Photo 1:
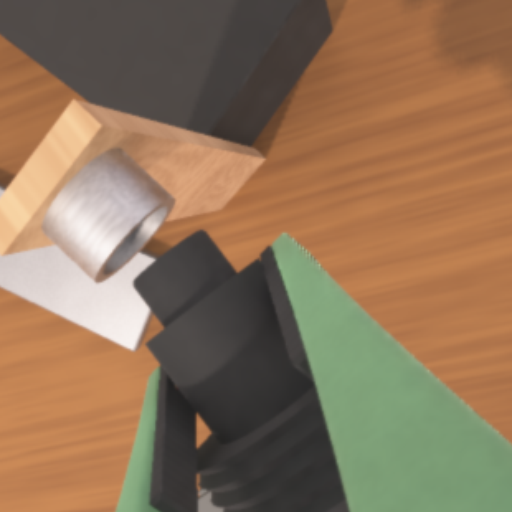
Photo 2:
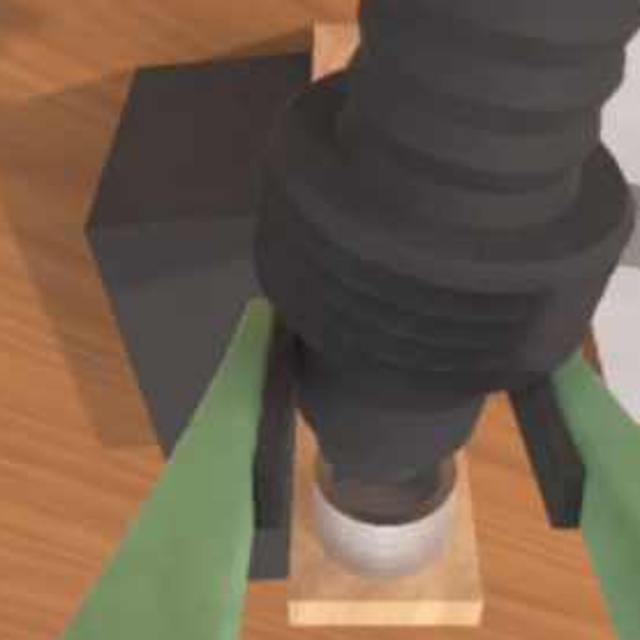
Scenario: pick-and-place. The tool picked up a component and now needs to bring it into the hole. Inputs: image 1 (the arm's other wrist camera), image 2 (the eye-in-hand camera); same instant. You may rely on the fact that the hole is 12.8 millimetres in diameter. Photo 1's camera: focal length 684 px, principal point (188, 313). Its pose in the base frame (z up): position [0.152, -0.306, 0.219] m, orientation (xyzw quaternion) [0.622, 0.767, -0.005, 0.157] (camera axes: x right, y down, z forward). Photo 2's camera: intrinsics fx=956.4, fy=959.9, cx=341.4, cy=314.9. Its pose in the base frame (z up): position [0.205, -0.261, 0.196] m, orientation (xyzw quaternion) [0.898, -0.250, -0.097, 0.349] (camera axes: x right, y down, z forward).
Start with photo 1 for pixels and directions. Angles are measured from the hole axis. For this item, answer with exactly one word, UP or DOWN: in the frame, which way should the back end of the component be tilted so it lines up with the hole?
UP
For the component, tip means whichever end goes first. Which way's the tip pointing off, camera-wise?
Toward the camera.
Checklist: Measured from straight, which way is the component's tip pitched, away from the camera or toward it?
The tip is pitched 2° toward the camera.
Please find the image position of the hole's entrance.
(135, 241)
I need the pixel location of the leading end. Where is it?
(167, 256)
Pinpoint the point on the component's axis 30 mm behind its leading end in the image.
(300, 432)
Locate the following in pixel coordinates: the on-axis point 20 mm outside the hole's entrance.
(241, 341)
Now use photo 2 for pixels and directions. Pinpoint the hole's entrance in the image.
(385, 466)
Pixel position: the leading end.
(371, 440)
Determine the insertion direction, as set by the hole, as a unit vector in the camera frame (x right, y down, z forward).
[0.00, 0.74, 0.67]
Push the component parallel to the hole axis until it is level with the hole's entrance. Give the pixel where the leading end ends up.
(370, 468)
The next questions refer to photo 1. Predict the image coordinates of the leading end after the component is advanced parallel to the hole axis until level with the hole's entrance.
(142, 232)
